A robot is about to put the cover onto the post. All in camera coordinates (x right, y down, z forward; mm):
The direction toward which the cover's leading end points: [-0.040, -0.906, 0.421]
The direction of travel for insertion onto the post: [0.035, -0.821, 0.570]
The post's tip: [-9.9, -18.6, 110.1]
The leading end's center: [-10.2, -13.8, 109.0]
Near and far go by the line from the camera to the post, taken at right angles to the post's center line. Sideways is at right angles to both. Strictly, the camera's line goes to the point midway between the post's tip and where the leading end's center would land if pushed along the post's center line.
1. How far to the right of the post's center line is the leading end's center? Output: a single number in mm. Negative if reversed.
0.2

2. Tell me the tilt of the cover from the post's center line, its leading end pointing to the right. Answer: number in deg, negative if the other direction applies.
-6

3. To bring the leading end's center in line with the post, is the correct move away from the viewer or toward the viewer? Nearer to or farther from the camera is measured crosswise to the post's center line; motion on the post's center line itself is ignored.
Toward

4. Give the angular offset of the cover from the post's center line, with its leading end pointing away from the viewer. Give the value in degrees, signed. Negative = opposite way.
-9
